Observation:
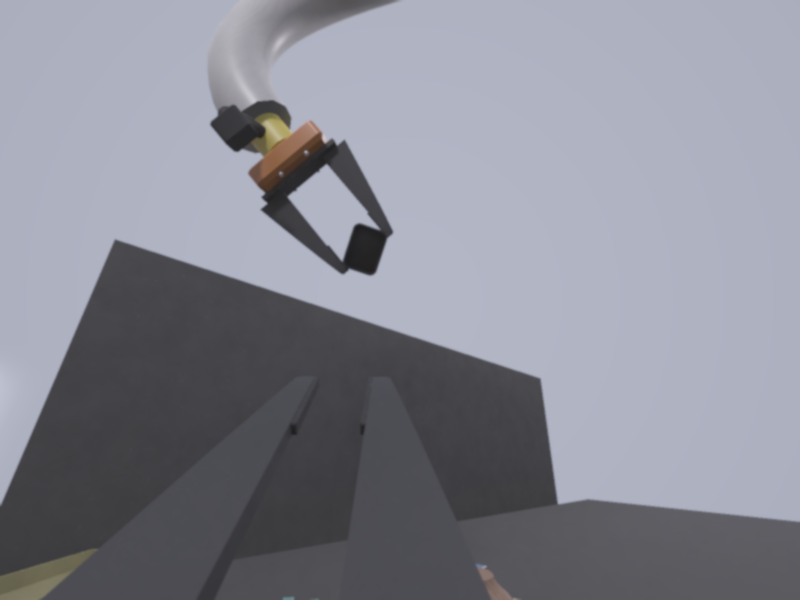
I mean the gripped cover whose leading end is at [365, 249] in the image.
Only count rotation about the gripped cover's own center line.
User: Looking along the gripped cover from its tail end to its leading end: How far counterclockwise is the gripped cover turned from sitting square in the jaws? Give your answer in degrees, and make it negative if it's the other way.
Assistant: -32

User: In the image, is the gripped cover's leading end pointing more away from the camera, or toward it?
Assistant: Toward

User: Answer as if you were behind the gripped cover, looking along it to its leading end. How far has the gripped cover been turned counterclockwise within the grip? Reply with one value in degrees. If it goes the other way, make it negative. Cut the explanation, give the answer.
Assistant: -32

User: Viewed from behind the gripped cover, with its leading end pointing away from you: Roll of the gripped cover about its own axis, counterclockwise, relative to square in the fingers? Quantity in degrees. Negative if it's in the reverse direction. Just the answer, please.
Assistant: -32
